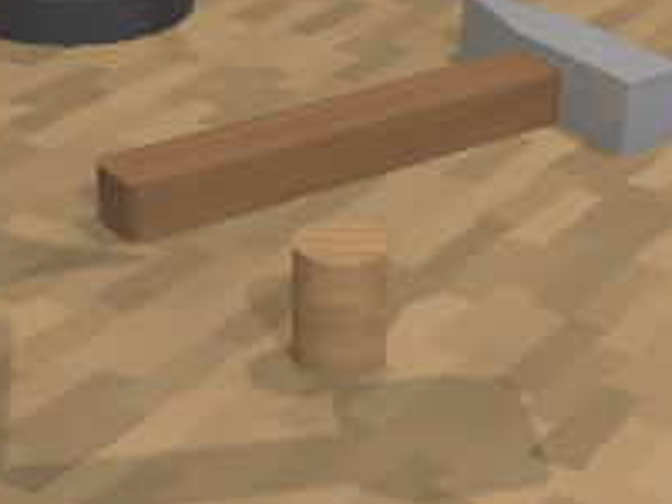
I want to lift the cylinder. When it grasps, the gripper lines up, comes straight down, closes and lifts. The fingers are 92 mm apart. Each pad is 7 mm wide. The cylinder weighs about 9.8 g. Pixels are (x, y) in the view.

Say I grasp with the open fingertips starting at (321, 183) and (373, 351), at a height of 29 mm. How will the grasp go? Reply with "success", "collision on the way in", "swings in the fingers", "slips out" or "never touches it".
success
